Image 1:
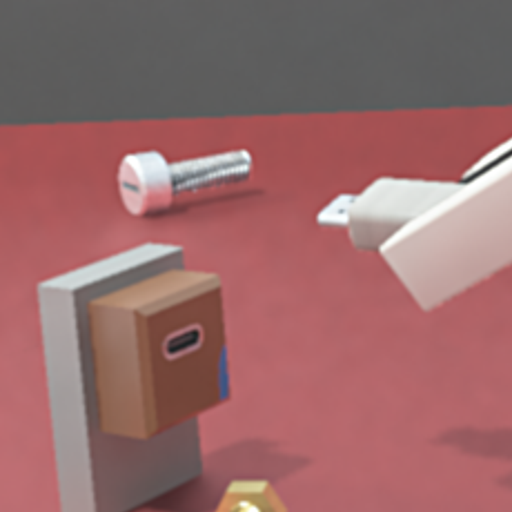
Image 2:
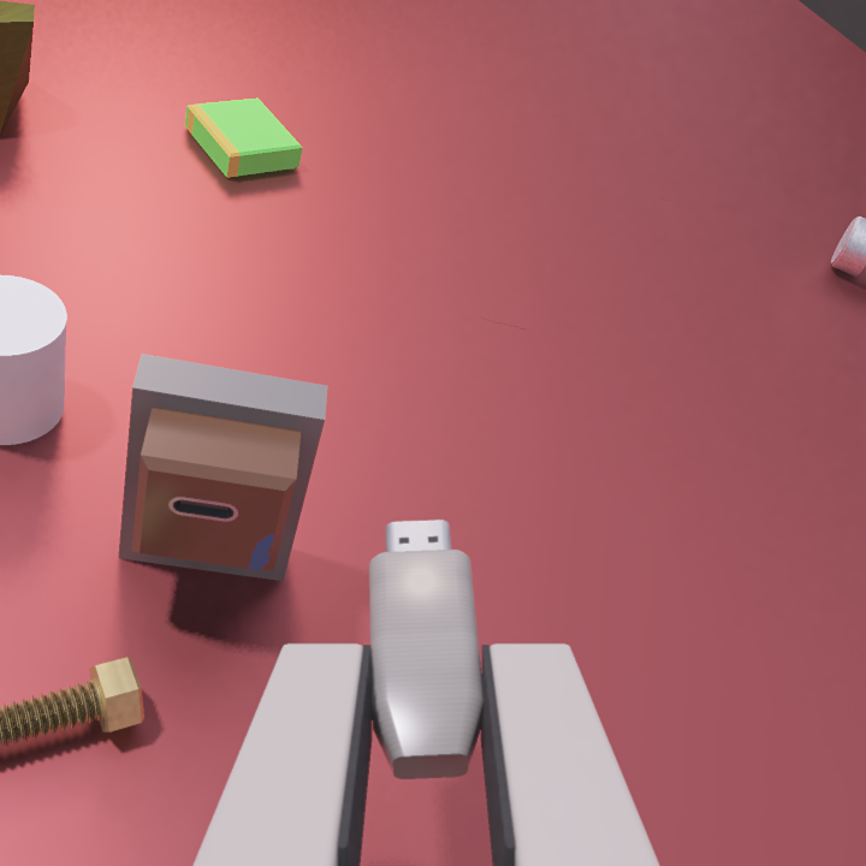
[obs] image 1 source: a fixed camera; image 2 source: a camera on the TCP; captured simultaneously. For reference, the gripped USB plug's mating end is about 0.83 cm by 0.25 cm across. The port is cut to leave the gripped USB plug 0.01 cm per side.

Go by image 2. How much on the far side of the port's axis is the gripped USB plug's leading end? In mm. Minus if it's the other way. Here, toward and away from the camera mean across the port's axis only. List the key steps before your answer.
Image 2: tip at [417, 525], port at [203, 509]
Image 1: tip at [331, 211], port at [183, 341]
Let g be the gap along the axis, d the offset away from image 2's camera, and s the offset to the right in image 2
s ≈ 28.7 mm
In image 2 it looks -2.1 mm out along the axis: 0.76 g + 0.64 d - 0.08 s = -2.1
In image 1 it looks -24.0 mm across the axis (down is positive): 0.89 d - 0.45 s = -24.0
Solving: g = 10.7 mm, d = -12.5 mm
So: -12.5
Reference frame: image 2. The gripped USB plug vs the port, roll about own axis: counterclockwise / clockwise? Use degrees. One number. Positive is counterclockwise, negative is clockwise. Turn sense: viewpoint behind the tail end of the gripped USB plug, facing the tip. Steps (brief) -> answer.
Across its tip, its midline runs from [385, 527] to [449, 524]
Matched to the port, that would run from [386, 522] to [448, 529]
So it's rolled about 14° counterclockwise
So: +14
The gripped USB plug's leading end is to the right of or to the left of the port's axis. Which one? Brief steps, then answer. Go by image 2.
Tip at [417, 525], port at [203, 509]
Gap along the axis ≈ 10.6 mm
Pushed straight in, it lands at [416, 466]
Its miss has a component of 208.7 px right
Scale that way ≈ 7.28 px/mm
Offset = 208.7 / 7.28 = 28.7 mm
So: right
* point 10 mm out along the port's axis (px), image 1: [233, 348]
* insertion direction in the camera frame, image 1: [-0.78, -0.08, 0.62]
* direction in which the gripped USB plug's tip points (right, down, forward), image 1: [-0.81, -0.08, 0.59]
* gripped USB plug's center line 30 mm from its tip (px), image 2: [429, 739]
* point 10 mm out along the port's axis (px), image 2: [193, 565]
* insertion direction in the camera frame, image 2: [-0.01, -0.70, 0.71]
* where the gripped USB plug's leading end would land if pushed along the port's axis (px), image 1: [278, 206]
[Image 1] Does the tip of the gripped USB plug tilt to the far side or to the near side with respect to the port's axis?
near side
